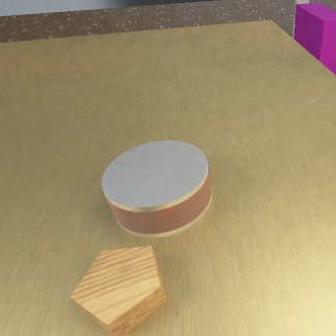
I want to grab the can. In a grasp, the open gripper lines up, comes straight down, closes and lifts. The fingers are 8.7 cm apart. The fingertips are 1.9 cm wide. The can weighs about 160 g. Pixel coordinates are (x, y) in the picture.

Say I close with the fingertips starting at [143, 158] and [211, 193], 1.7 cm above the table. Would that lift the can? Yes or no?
Yes
